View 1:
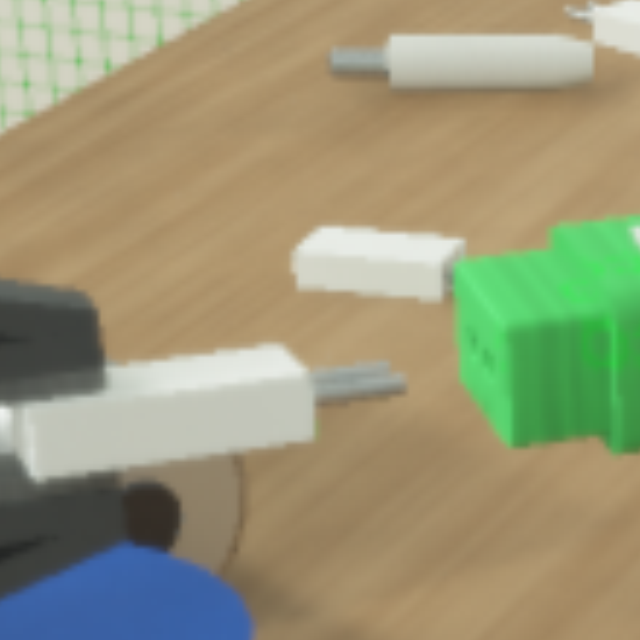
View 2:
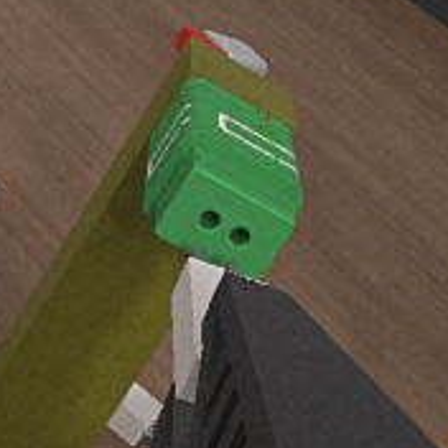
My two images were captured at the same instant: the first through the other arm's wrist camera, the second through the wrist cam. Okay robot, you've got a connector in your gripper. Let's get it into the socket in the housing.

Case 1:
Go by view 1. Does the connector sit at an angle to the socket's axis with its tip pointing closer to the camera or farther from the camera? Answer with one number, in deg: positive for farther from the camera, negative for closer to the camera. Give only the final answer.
2.3
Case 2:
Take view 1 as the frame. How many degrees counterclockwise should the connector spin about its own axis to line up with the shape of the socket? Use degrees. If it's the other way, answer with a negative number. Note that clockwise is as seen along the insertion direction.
-8.3
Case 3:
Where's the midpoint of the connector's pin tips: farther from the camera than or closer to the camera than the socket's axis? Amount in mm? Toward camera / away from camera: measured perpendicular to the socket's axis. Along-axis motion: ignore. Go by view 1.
1.3 mm farther
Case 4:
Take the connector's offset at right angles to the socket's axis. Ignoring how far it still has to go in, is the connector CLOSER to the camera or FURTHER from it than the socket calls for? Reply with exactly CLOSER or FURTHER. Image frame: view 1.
FURTHER
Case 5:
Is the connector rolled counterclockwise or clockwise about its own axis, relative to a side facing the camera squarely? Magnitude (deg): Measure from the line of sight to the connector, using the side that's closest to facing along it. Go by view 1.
Hard to tell from this view: somewhere between 22.0° clockwise and 13.0° counterclockwise. A closer look or another angle would help.
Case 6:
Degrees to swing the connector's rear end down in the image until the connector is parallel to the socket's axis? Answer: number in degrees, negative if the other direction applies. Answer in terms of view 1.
0.1
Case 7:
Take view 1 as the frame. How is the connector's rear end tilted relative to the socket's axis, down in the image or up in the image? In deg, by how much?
0.1° up
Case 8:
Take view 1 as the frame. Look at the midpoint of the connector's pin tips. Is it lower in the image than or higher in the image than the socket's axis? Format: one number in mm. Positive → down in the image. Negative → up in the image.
1.0
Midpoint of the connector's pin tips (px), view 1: x=395, y=377
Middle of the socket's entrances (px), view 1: x=480, y=354
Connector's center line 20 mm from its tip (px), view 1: x=172, y=409
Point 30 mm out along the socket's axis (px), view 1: x=143, y=401
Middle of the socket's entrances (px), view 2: x=224, y=229
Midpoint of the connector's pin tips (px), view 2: x=215, y=258
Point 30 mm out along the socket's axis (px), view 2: x=230, y=336
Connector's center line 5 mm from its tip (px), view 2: x=217, y=275
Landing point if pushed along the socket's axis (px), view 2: x=214, y=234
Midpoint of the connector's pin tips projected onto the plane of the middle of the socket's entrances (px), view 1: x=478, y=366
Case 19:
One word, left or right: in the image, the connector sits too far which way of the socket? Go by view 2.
left
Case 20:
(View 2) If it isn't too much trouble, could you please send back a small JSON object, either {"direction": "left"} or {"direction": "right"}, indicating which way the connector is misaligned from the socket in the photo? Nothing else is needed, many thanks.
{"direction": "left"}
